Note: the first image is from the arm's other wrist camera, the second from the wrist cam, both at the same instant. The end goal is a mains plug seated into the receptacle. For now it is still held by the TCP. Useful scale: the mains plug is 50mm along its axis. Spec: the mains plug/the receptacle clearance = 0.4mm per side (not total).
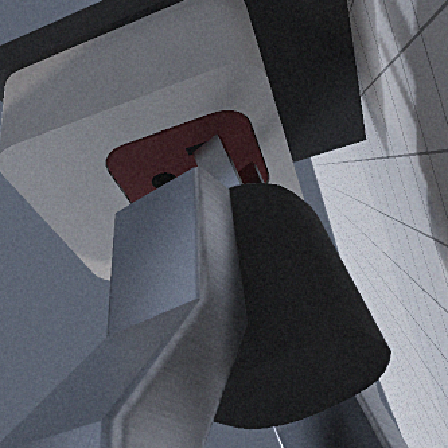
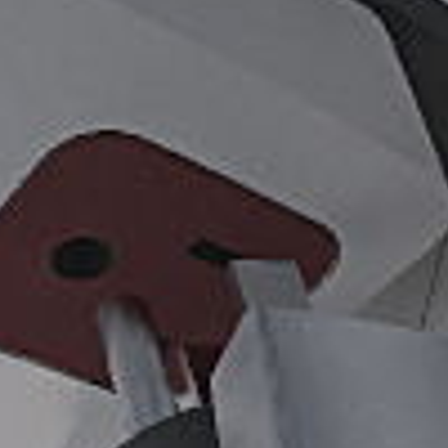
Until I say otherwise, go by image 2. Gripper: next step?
Tilt the mains plug's rear end 6° left and 7° to the near side, pivoting on its tip. Turn it 20° clockwise, as seen from its rear end. Move the mains plug 3.7 mm left and 1.4 mm to the near side. Then push it straight in.
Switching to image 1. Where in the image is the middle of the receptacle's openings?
(189, 172)
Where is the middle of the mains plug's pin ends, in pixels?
(205, 172)
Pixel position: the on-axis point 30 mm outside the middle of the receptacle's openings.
(208, 292)
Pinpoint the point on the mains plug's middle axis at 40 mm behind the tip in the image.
(272, 337)
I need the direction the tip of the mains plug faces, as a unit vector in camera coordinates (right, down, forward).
[-0.19, -0.76, 0.62]
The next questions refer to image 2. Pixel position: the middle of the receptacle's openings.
(135, 281)
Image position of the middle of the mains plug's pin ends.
(182, 306)
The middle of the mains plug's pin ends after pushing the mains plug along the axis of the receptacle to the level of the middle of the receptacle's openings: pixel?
(178, 284)
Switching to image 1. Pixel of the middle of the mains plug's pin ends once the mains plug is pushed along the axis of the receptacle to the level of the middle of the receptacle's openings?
(203, 163)
